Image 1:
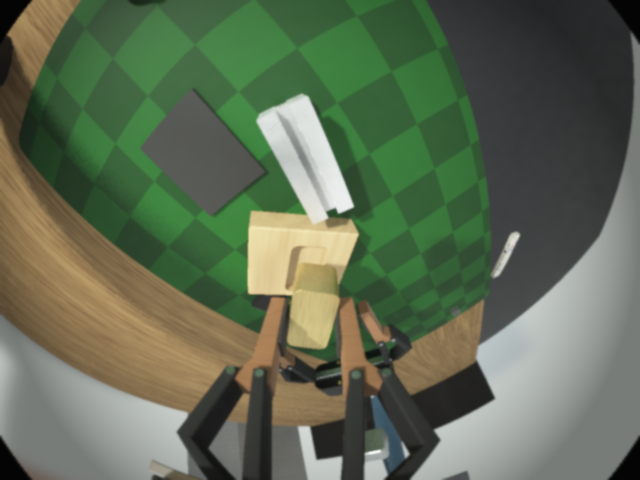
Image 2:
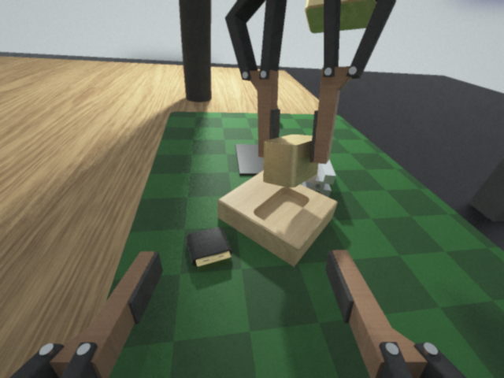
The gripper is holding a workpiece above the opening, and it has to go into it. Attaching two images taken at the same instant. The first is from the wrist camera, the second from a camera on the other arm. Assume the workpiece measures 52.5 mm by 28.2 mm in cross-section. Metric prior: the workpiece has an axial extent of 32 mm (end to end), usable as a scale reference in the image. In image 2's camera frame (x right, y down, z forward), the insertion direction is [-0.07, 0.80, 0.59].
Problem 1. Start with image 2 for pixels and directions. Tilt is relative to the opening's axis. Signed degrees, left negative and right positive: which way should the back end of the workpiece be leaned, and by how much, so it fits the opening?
+7°
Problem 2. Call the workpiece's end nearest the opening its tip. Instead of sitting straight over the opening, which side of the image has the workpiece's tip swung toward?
Right
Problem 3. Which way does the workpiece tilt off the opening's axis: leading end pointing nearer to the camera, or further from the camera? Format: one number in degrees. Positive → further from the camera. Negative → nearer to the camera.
-15
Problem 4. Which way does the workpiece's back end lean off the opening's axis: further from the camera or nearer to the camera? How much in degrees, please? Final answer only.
15 degrees further
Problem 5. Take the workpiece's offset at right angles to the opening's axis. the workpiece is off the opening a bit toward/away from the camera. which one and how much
away, 4.4 mm
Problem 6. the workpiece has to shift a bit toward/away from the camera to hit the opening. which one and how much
toward, 4.4 mm
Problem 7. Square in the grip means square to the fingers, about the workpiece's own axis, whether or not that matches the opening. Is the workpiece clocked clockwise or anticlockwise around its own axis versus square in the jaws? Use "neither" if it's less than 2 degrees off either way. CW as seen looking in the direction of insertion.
clockwise
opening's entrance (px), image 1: (305, 271)
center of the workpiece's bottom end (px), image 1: (312, 293)
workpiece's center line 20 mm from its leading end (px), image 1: (311, 311)
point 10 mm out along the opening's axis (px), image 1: (307, 279)
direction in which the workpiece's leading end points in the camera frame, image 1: [0.01, -0.44, 0.90]
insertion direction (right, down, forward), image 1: [-0.18, -0.62, 0.76]
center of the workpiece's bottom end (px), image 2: (291, 176)
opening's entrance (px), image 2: (282, 205)
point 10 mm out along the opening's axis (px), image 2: (284, 196)
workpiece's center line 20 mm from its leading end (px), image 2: (293, 153)
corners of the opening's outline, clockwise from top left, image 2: (250, 212), (284, 185), (311, 198), (280, 230)
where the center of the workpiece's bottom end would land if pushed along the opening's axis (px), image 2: (286, 203)
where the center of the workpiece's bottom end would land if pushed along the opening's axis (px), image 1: (307, 266)
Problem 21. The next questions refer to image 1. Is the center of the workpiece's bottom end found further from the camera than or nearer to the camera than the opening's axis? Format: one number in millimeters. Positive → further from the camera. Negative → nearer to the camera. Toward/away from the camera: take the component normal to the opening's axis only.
-4.7
